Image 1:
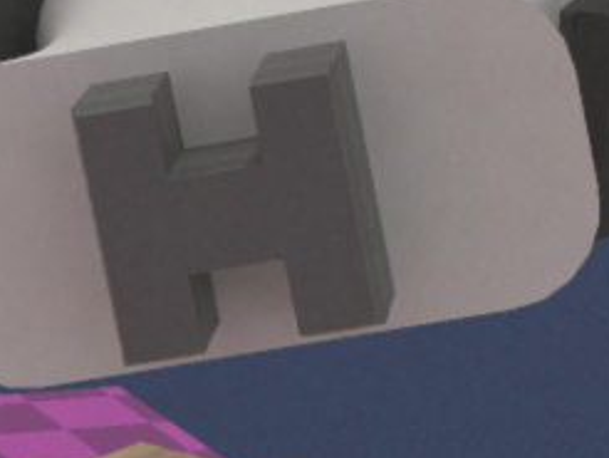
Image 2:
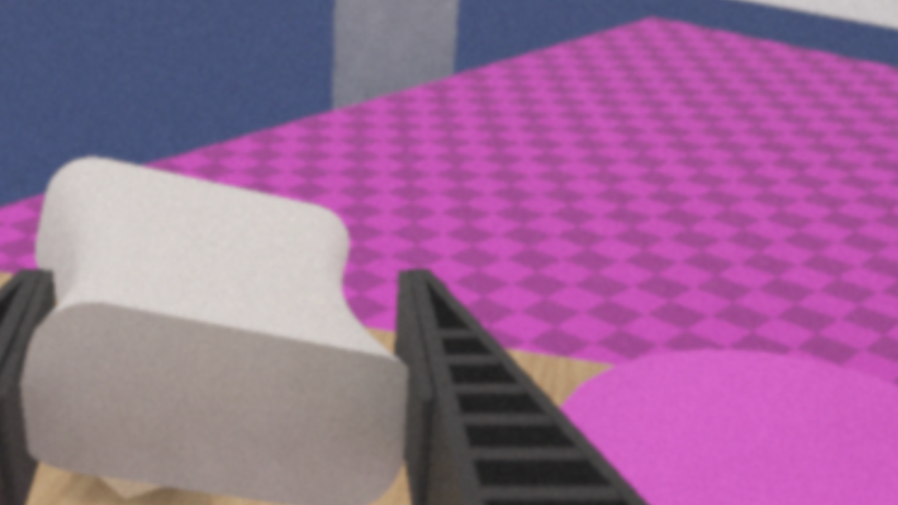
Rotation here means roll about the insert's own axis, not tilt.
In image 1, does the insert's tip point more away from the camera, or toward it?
toward
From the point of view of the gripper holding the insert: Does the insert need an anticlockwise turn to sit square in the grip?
yes
